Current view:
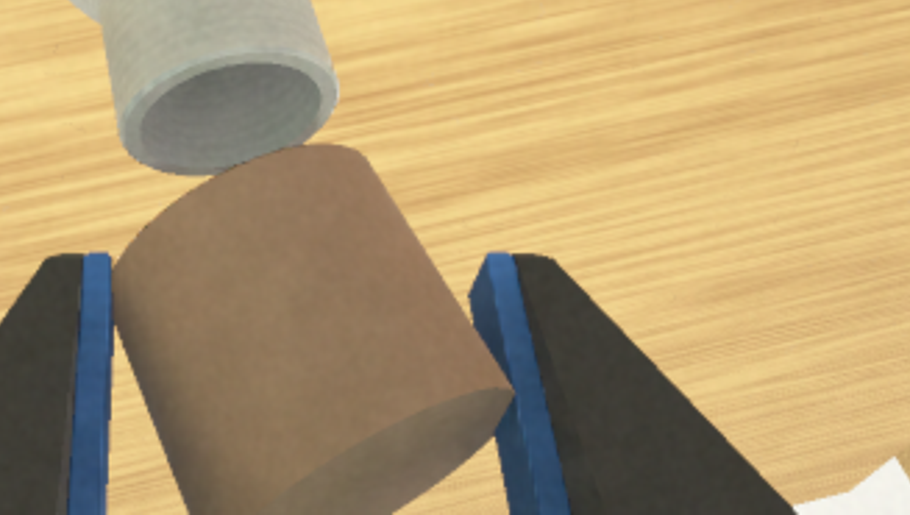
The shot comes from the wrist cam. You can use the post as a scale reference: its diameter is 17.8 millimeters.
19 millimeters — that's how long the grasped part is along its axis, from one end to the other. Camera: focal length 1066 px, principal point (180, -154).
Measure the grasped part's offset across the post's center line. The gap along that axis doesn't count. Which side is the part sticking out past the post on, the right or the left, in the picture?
left
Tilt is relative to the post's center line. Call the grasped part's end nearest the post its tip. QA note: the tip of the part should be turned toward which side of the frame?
Right
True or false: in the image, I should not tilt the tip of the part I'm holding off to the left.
True
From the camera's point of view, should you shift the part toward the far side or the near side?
The near side
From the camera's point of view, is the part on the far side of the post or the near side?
The far side
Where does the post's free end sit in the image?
(231, 118)
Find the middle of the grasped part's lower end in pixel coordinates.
(242, 236)
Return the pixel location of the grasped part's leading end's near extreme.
(225, 168)
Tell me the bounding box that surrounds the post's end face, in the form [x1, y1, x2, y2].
[119, 50, 340, 178]
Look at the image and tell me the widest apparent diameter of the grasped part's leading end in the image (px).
298 px
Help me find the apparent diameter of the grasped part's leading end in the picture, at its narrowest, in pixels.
123 px
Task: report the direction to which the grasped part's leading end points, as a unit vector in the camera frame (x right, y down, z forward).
[-0.40, -0.62, 0.67]
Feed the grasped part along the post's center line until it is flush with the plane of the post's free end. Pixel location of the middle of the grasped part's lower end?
(224, 164)
